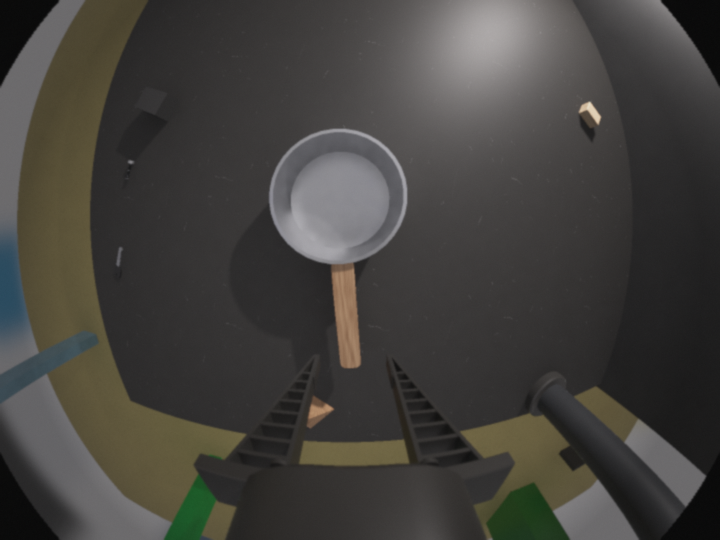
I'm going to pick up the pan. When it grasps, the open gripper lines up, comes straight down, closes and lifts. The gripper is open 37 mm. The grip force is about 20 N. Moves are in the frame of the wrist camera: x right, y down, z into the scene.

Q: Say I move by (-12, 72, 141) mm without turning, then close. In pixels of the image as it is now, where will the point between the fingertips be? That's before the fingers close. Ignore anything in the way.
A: (346, 375)

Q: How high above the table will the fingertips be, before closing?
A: 34 mm

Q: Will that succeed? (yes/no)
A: no
